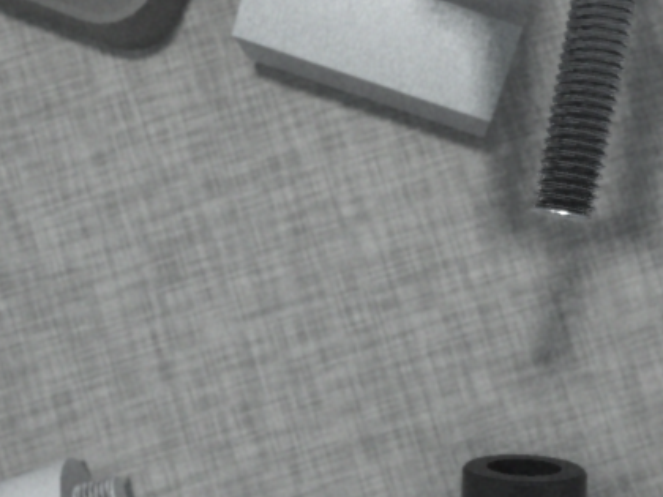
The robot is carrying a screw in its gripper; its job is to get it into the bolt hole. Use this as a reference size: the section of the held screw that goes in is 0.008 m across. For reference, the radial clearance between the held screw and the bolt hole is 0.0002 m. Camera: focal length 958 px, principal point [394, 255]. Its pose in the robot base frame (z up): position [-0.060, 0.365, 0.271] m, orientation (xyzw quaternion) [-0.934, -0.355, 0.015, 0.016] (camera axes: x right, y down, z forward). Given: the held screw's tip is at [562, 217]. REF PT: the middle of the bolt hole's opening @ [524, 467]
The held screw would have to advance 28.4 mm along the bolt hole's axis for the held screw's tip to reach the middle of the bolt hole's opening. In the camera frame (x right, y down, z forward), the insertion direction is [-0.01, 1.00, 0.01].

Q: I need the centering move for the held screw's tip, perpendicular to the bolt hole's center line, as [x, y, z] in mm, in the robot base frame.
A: [-3.4, -3.4, 5.9]
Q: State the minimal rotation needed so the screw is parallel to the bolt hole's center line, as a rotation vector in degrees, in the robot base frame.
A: [0, 0, 10]
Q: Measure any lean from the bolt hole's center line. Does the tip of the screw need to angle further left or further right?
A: Further right
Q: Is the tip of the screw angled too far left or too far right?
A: Too far left
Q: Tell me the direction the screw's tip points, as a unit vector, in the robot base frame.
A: [0.51, -0.86, -0.05]
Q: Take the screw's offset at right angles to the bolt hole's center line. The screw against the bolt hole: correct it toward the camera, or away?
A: toward the camera
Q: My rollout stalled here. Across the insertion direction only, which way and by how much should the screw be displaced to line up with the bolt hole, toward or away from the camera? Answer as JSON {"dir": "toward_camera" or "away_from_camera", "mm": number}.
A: {"dir": "toward_camera", "mm": 7}
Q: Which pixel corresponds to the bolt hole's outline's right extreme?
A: [561, 468]
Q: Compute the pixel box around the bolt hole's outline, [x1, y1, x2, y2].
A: [486, 458, 561, 476]
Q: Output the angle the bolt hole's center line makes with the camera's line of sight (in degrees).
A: 77
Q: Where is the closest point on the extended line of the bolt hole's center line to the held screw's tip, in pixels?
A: [527, 215]
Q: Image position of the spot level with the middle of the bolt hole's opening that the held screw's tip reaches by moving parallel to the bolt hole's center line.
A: [558, 456]
